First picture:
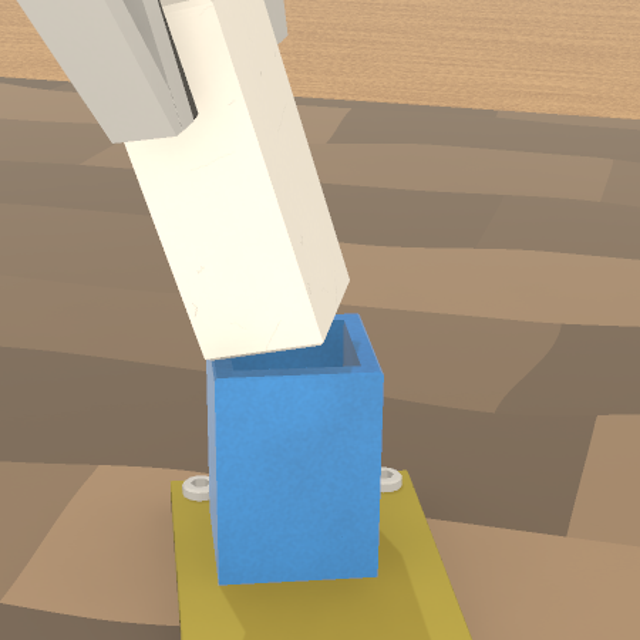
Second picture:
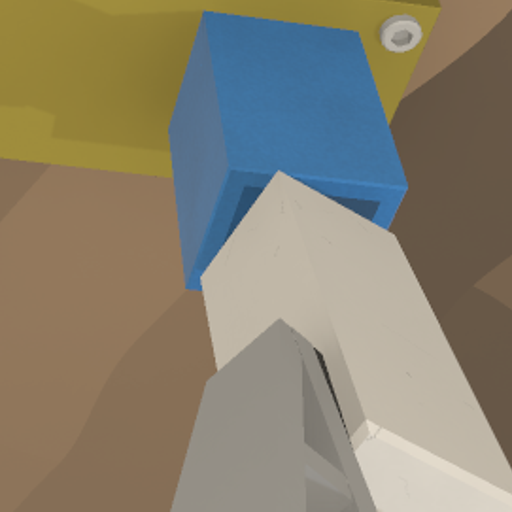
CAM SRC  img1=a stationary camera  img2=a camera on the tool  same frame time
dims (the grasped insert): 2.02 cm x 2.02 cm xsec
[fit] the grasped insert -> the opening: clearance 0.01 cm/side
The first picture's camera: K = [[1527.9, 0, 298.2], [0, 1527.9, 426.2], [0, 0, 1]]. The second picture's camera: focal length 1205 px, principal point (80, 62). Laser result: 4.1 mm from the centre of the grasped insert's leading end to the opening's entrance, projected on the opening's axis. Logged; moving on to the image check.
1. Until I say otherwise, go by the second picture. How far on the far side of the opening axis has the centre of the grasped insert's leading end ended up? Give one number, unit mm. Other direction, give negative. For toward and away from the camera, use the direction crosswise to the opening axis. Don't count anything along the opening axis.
-2.0

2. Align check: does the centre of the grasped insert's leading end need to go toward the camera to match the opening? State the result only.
No

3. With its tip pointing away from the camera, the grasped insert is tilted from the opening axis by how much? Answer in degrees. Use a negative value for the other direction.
+17

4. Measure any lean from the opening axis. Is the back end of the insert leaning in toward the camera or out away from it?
toward

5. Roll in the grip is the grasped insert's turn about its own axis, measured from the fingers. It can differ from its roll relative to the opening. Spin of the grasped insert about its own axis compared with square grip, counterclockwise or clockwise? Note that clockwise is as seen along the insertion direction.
Counterclockwise

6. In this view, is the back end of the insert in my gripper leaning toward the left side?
No

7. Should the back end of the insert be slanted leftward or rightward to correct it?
It should be slanted leftward.

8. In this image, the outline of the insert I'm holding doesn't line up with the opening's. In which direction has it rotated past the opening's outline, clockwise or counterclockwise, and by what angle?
Clockwise, 21°.

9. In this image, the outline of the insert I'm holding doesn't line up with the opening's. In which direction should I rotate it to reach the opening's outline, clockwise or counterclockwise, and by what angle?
Counterclockwise, 21°.
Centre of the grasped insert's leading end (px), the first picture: (280, 323)
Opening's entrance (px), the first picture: (290, 344)
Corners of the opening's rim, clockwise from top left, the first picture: (224, 323), (343, 319), (361, 365), (233, 370)
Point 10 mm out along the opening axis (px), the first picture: (290, 286)
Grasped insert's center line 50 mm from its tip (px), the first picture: (181, 31)
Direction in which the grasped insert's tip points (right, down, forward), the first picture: [0.28, 0.82, 0.49]
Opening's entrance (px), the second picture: (293, 241)
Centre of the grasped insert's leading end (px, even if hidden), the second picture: (295, 253)
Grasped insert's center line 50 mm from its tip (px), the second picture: (375, 492)
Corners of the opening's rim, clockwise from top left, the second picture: (244, 185), (380, 201), (337, 293), (210, 279)
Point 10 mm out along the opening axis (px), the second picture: (304, 293)
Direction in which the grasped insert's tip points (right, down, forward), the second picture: [0.00, -0.36, 0.93]
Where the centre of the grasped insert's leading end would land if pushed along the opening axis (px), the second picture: (291, 232)
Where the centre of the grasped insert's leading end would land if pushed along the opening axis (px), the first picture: (280, 346)

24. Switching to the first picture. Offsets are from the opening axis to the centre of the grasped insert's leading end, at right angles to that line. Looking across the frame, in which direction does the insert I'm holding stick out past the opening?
To the left.

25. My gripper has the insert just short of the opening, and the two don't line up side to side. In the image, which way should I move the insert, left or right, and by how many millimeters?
Right, 1.7 mm
